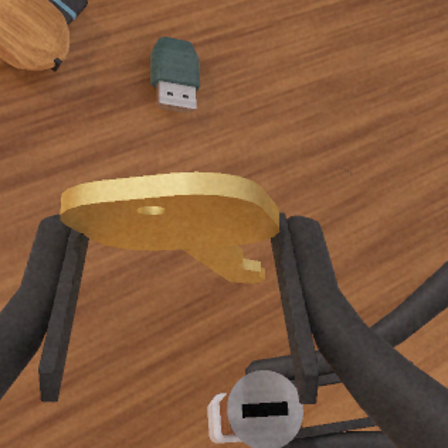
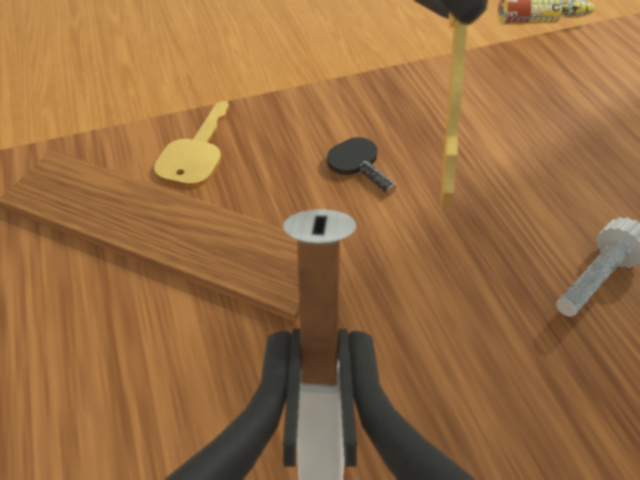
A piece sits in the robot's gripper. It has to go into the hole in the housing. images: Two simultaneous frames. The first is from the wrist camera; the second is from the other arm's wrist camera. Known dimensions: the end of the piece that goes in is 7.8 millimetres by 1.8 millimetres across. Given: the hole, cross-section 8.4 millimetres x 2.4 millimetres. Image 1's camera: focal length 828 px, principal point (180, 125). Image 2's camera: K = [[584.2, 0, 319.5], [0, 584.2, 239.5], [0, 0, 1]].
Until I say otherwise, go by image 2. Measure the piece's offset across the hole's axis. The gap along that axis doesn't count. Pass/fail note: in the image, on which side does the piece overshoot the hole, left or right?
Right

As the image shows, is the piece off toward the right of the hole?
Yes

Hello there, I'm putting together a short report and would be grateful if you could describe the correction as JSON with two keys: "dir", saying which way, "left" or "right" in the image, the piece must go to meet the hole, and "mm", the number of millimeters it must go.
{"dir": "left", "mm": 23.3}

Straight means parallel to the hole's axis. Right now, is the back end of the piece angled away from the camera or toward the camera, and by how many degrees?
Away from the camera, 18.7 degrees

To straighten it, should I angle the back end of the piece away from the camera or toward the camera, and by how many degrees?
Toward the camera, 18.7 degrees
